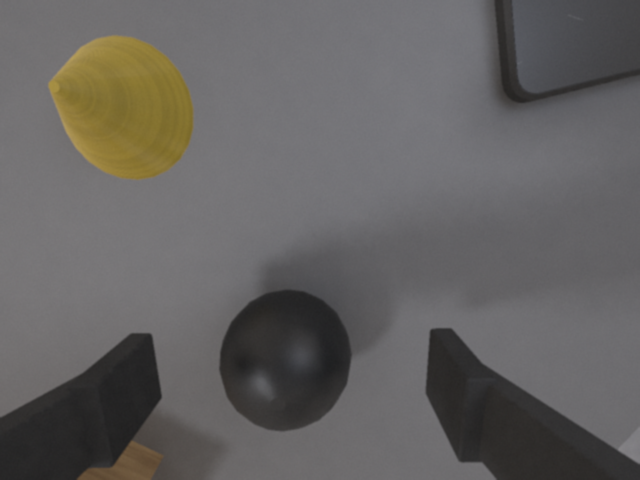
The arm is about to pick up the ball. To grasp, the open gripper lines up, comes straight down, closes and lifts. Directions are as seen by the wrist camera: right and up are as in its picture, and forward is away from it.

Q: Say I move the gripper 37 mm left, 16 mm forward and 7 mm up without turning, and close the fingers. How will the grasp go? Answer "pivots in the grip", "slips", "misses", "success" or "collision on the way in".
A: collision on the way in

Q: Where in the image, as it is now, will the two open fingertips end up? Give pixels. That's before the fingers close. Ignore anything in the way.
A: (83, 329) and (313, 325)

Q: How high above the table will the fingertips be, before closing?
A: 30 mm

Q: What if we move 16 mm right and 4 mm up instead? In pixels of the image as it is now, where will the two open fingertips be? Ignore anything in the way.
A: (207, 352) and (476, 348)

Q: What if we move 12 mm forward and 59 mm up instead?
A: (177, 192) and (414, 188)

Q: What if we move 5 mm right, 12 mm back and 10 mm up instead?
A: (151, 350) and (461, 345)

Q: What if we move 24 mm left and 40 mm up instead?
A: (85, 242) and (353, 238)

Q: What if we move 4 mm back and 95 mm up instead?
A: (150, 70) and (431, 64)
